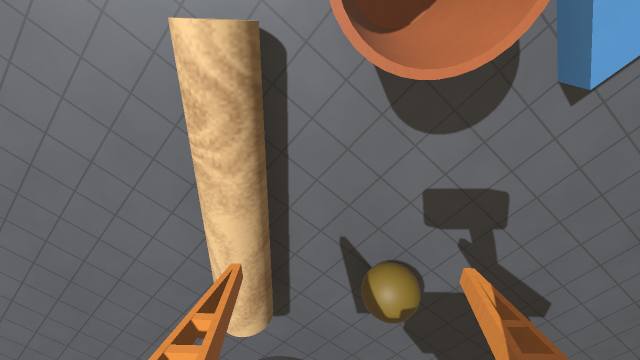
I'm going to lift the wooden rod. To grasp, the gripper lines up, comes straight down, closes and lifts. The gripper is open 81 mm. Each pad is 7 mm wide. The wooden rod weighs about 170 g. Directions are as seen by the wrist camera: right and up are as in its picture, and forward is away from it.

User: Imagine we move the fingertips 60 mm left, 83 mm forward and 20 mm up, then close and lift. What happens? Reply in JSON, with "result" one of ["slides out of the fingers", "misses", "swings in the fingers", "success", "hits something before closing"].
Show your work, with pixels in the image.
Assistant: Open fingertips: (182, 201) and (307, 203)
Their height above the table: 19 mm
Way in: clear.
The fingers overlap it by 22 mm from their tips.
Width at the pads: 41 mm
Once gripped, the pads press on it head-on.
Weight: about 170 g
Center of mass: (235, 202), 2 mm horizontally from the middle of where it's gripped
The pads can hold that.
Answer: {"result": "success"}
